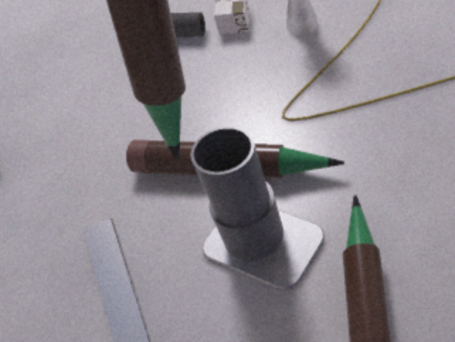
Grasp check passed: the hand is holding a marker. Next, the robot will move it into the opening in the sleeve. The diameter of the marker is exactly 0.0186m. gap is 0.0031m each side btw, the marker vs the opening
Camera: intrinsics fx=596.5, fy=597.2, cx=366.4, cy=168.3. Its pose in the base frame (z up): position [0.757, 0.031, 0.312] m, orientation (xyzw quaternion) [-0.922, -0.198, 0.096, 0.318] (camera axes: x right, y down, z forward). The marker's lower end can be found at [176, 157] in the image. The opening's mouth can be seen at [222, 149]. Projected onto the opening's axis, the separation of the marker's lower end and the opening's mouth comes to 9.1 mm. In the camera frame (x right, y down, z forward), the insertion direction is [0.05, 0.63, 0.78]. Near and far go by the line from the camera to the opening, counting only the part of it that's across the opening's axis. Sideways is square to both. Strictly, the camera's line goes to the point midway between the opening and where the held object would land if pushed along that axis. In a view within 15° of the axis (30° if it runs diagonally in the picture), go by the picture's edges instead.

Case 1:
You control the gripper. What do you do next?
Swing the marker's tail end 8° to the left and 2° nearer to the camera, pivoting on its lower end. Move the marker 18.4 mm to the right and 3.5 mm further from the camera. Then push it straight in.

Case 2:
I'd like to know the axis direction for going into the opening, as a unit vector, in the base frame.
[0.00, 0.00, -1.00]

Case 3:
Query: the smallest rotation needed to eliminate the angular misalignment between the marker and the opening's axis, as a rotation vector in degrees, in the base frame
[7, -3, 0]

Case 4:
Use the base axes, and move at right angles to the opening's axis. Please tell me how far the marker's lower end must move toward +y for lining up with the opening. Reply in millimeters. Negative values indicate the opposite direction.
16.6
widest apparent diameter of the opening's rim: 59 px
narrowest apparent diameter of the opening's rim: 42 px
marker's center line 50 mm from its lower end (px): [151, 55]
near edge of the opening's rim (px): [231, 169]
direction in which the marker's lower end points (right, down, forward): [-0.05, 0.70, 0.72]
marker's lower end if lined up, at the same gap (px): [217, 135]
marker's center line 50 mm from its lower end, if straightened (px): [133, 63]
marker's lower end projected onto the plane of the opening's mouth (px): [183, 171]
